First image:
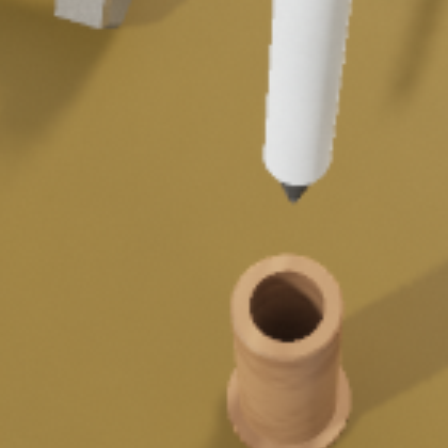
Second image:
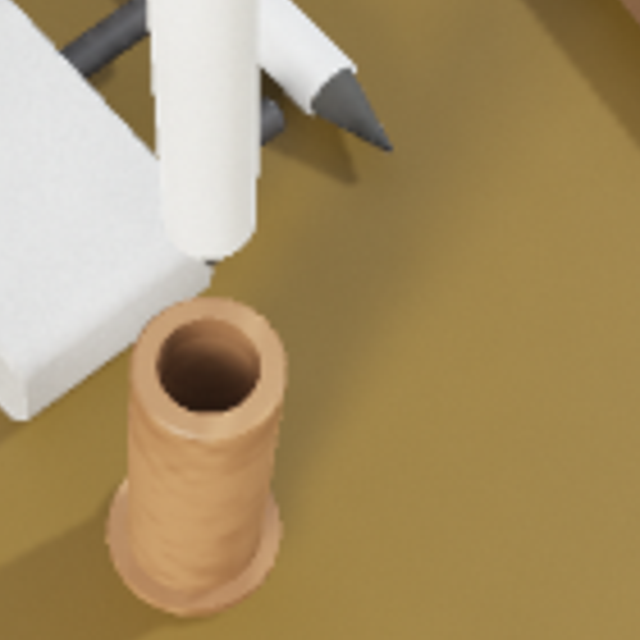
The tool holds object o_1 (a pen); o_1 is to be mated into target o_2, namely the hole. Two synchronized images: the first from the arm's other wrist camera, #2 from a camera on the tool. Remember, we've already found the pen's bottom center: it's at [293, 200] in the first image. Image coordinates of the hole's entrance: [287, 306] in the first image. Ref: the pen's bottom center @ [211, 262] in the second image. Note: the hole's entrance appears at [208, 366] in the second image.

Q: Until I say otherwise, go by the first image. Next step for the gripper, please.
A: Tilt the pen's top 3° left and 6° to the near side, pivoting on its bottom. Shift the pen 0.9 mm left and 3.3 mm to the near side. Then slide it straight in.
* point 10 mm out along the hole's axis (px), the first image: [286, 279]
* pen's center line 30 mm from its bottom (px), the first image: [307, 55]
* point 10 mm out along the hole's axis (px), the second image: [212, 318]
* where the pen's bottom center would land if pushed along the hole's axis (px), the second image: [199, 398]
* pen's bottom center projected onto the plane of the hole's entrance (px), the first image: [293, 282]
